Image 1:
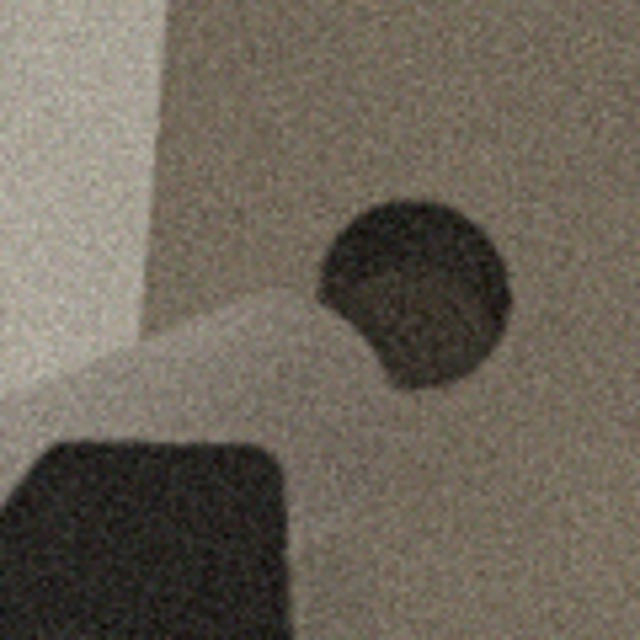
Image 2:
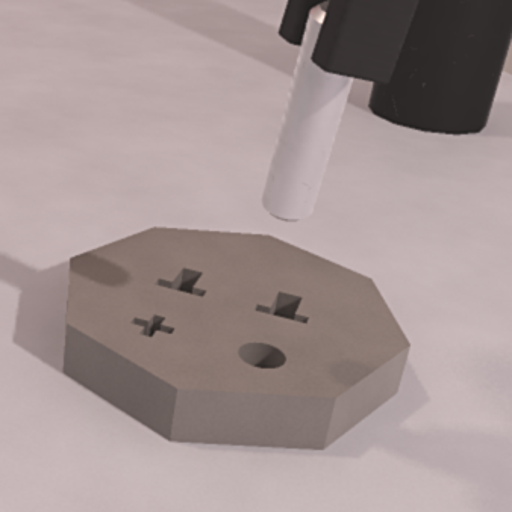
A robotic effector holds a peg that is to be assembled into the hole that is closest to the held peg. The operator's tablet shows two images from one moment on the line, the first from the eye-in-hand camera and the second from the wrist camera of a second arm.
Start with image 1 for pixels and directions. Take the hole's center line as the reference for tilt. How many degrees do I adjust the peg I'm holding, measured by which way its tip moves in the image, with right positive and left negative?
-12°
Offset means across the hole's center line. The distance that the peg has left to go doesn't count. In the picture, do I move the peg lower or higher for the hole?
Move it lower in the picture.
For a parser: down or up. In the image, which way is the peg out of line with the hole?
up
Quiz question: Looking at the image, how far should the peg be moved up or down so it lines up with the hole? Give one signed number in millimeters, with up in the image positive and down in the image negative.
-1.2 mm
